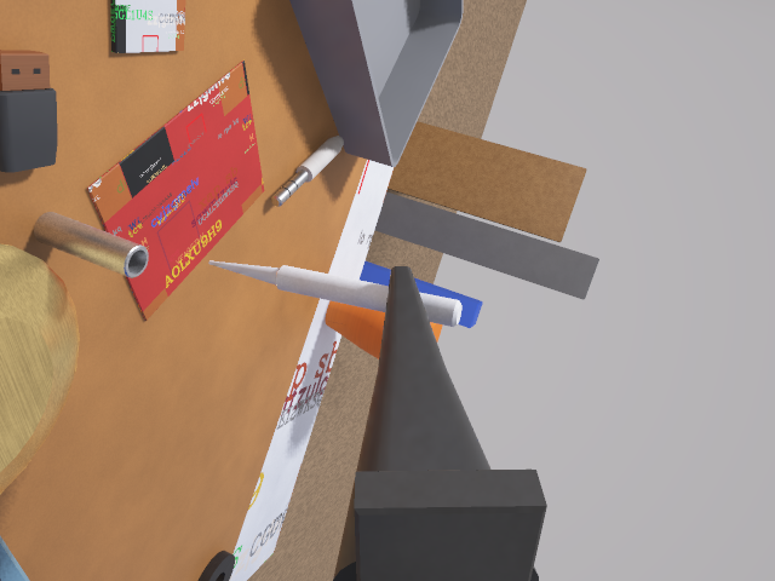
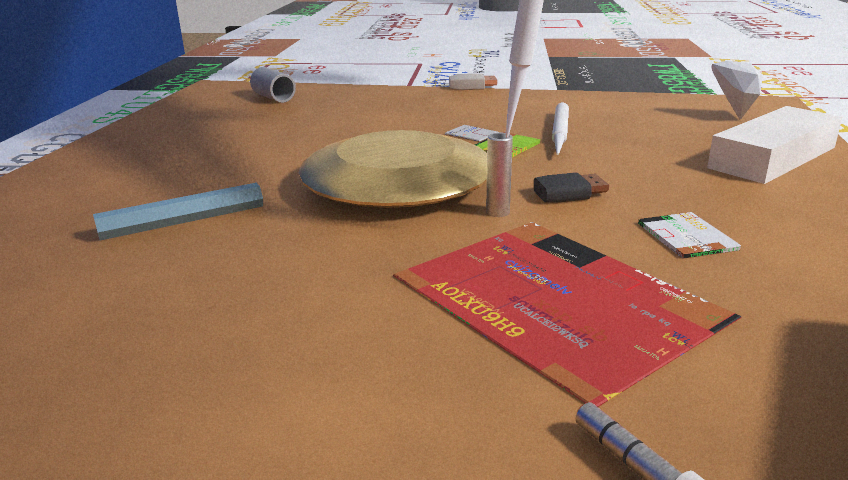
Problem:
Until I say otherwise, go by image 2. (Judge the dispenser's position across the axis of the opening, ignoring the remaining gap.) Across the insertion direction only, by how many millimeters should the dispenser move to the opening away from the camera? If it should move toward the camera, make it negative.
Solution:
+25.2 mm
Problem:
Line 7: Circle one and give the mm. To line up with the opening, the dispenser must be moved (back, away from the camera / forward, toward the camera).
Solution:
Back, away from the camera, 25.2 mm
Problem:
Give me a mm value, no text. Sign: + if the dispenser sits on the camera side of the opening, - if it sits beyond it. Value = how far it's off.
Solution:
25.2
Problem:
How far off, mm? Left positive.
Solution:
-2.5 mm
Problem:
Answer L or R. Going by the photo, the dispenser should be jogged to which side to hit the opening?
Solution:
L
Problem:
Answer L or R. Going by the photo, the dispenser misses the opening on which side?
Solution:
R
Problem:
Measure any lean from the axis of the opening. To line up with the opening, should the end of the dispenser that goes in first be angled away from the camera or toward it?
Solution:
away
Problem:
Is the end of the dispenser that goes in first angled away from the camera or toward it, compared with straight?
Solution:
toward
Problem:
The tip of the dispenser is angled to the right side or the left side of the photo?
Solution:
It is angled to the left side.
